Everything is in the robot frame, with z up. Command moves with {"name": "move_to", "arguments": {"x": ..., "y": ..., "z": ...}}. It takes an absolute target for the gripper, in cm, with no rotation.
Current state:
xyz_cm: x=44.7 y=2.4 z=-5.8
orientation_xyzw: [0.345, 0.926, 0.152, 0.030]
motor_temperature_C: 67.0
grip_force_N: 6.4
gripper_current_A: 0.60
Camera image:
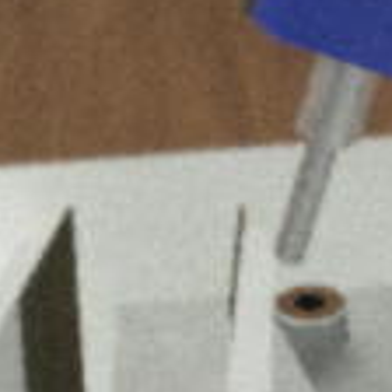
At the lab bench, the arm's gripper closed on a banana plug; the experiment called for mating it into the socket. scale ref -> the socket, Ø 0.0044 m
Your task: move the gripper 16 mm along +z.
{"name": "move_to", "arguments": {"x": 44.7, "y": 2.4, "z": -4.2}}
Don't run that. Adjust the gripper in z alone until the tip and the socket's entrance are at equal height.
{"name": "move_to", "arguments": {"x": 44.7, "y": 2.4, "z": -6.5}}
